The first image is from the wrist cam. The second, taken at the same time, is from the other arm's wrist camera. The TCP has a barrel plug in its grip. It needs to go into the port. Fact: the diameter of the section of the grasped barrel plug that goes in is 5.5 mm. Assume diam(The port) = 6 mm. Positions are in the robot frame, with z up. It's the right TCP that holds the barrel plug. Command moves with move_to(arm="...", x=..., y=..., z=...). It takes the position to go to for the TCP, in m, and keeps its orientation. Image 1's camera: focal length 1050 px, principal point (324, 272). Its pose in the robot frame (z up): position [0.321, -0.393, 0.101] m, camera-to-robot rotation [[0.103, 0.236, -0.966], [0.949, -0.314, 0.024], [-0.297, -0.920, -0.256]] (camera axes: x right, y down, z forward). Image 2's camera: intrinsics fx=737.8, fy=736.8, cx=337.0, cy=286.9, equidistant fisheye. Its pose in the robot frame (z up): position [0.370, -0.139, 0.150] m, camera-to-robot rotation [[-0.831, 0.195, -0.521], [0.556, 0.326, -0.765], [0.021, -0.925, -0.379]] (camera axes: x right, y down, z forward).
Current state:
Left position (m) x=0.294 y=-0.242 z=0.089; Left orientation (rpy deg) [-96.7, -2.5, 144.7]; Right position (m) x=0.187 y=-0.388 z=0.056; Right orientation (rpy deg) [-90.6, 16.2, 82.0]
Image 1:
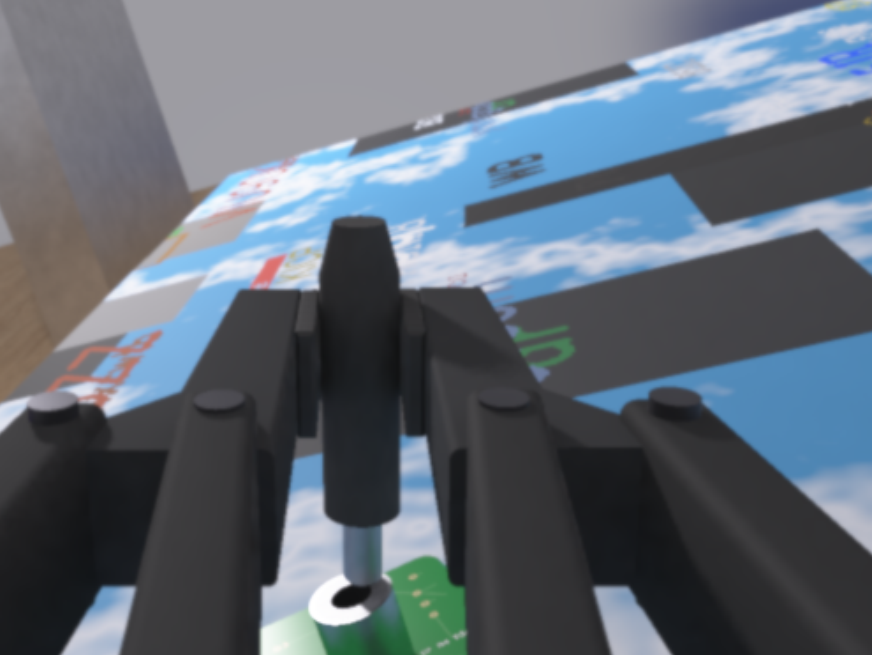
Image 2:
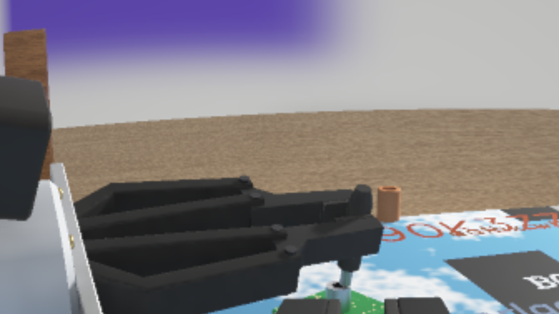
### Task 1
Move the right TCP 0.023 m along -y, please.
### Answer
move_to(arm="right", x=0.187, y=-0.411, z=0.056)
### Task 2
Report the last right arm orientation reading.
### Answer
[-90.6, 16.2, 82.0]
